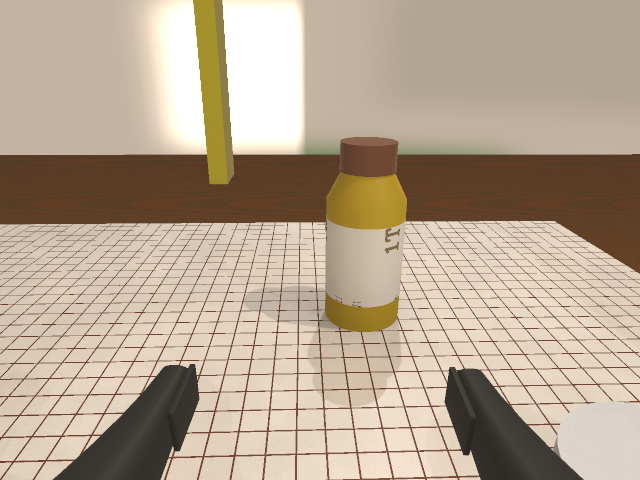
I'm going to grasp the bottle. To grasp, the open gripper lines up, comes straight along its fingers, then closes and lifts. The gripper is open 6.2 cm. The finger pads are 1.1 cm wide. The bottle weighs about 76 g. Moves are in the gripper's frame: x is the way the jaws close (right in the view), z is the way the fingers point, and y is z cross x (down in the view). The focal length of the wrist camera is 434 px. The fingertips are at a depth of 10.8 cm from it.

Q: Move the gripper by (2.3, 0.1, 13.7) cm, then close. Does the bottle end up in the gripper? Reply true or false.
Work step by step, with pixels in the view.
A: Open fingertips: (308, 213) and (422, 214)
Their height above the table: 5.5 cm
Way in: clear.
The fingers overlap it by 3.1 cm from their tips.
Width at the pads: 4.0 cm
Once gripped, the pads press on it head-on.
Weight: about 76 g
Center of mass: (364, 242)
The pads can hold that.
Answer: true

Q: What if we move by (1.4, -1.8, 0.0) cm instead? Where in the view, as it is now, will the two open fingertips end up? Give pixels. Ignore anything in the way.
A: (249, 320) and (515, 323)

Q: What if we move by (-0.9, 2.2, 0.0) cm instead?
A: (173, 446) and (404, 449)
